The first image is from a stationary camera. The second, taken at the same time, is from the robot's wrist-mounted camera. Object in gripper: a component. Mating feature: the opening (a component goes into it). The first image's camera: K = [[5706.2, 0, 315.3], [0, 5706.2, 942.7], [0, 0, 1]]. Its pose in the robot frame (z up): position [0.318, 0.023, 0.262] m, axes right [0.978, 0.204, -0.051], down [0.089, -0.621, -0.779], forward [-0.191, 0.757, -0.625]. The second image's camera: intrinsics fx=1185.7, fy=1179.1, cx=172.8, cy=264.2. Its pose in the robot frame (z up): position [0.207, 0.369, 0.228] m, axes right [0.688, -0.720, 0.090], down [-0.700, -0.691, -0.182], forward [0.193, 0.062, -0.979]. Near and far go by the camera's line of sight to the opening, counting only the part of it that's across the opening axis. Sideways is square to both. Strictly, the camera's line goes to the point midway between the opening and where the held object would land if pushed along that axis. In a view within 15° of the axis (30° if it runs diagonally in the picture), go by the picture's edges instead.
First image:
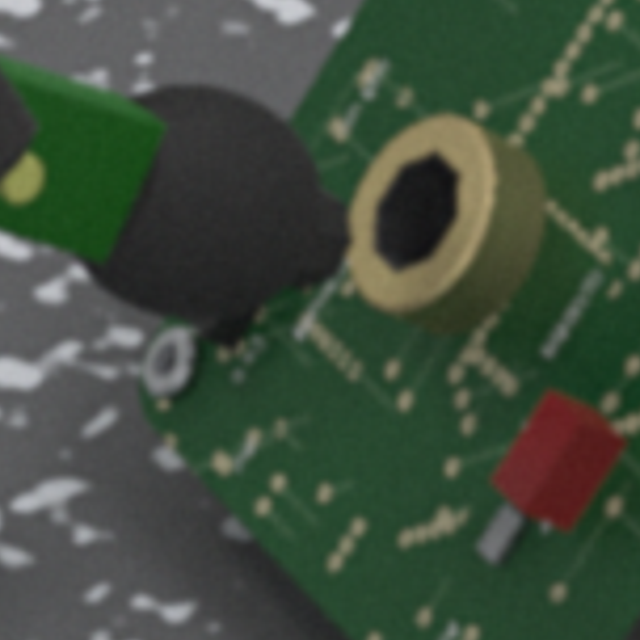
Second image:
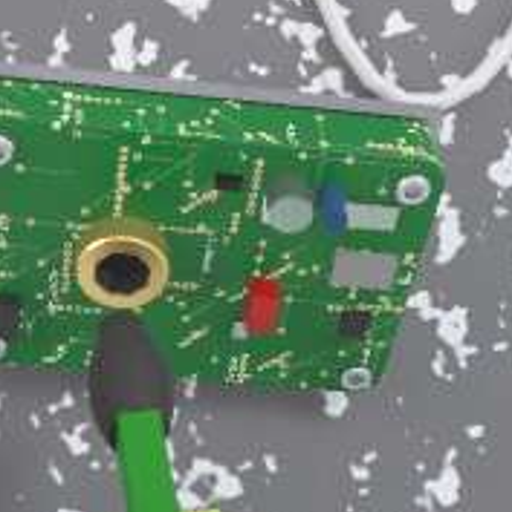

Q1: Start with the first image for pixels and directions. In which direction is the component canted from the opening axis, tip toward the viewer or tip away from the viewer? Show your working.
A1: If it were straight, the component would be seen about 52° from end-on
It's seen about 43° from end-on
Its tail end leans 52 - 43 = 9° toward the viewer, so its tip points away from the viewer
Answer: away

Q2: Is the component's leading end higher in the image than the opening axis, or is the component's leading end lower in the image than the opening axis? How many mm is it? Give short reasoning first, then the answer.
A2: Tip at [316, 240], opening at [416, 212]
Gap along the axis ≈ 7.0 mm
Pushed straight in, it lands at [382, 270]
Its miss has a component of 67.5 px toward the bottom of the picture
Scale that way ≈ 13.25 px/mm
Offset = 67.5 / 13.25 = 5.1 mm
Answer: 5.1 mm lower
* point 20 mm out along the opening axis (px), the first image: [225, 122]
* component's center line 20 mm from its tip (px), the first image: [135, 185]
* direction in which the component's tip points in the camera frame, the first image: [0.66, 0.11, 0.75]
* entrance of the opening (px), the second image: [121, 274]
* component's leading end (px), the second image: [119, 325]
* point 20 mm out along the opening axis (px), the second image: [117, 358]
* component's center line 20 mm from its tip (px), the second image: [136, 420]
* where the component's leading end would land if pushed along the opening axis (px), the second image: [121, 297]

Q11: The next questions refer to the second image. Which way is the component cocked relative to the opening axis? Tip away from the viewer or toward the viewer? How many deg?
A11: 4° toward

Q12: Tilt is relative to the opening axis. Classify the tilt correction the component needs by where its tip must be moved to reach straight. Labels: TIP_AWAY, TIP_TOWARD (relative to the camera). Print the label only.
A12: TIP_AWAY
